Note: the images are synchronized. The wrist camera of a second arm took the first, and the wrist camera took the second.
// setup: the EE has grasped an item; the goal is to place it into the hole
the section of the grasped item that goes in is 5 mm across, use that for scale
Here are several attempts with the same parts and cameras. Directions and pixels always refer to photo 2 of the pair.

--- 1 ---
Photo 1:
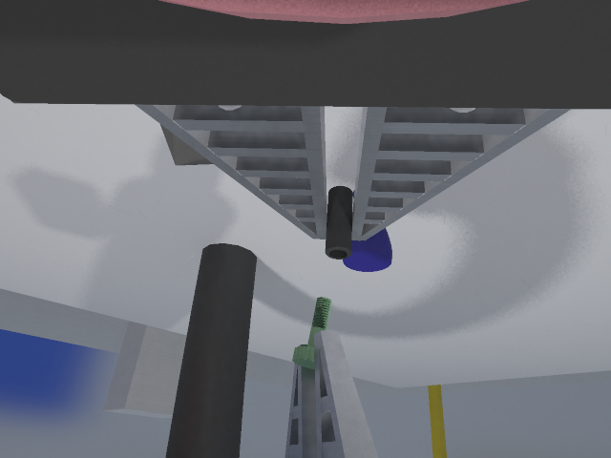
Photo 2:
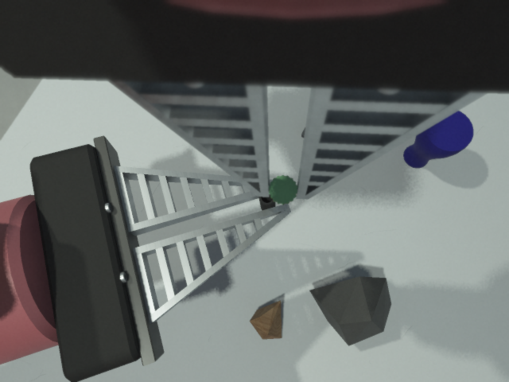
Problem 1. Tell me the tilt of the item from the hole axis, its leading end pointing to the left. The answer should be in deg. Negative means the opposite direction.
1
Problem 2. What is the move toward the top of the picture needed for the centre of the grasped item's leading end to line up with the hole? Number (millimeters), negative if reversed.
2
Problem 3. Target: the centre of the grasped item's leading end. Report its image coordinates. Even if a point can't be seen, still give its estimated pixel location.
(281, 194)
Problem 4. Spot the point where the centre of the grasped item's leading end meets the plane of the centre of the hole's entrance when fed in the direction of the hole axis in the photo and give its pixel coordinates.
(280, 200)
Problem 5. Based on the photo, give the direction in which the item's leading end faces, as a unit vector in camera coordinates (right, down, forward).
[0.04, 0.11, 0.99]

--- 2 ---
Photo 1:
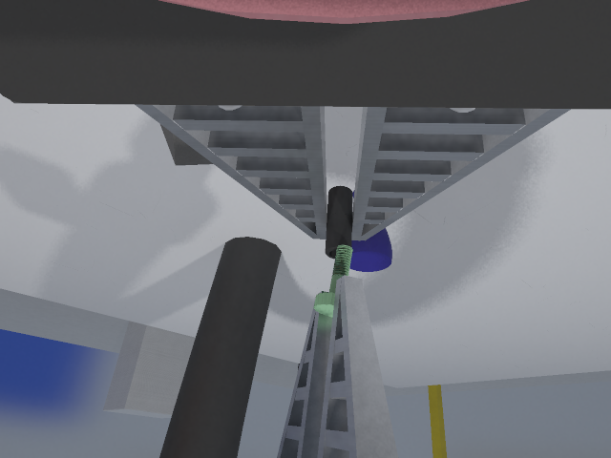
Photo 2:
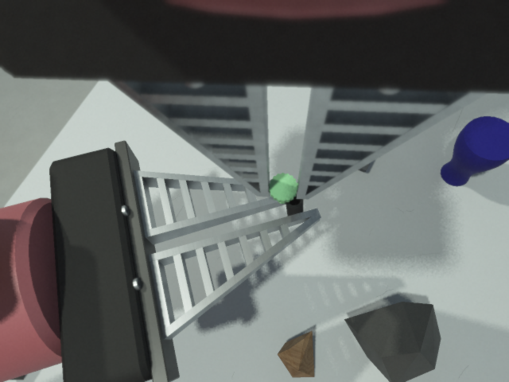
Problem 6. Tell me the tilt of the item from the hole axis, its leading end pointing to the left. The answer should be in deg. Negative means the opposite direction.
4
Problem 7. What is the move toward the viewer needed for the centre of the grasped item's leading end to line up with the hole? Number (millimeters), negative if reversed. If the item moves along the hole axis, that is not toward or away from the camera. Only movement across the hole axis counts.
1
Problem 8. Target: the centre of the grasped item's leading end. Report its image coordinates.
(282, 198)
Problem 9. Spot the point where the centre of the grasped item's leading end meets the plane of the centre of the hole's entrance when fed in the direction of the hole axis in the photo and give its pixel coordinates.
(282, 199)
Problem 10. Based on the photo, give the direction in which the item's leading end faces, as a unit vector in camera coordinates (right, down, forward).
[0.07, 0.27, 0.96]

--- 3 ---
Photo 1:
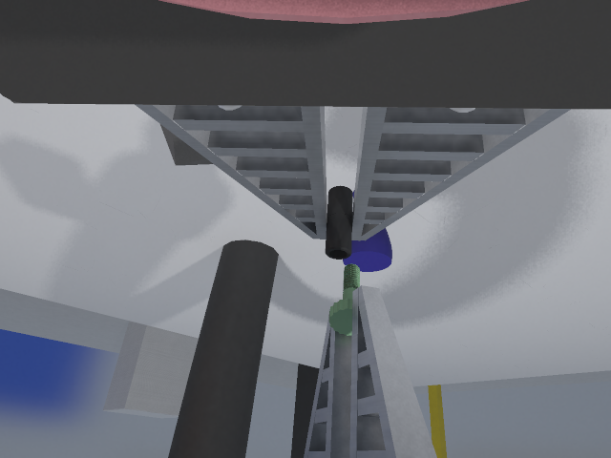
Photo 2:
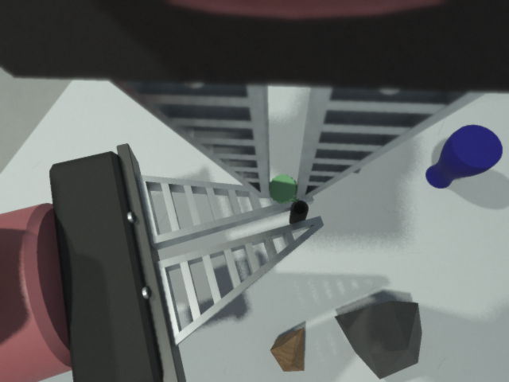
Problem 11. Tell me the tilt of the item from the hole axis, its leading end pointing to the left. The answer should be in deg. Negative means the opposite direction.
-16
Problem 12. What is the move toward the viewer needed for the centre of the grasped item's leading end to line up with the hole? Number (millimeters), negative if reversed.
3
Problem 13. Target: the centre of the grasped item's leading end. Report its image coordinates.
(295, 197)
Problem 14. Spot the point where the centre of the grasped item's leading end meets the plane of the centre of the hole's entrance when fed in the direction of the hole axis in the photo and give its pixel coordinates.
(294, 200)
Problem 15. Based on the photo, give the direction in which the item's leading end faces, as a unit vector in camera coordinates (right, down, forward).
[0.37, 0.19, 0.91]
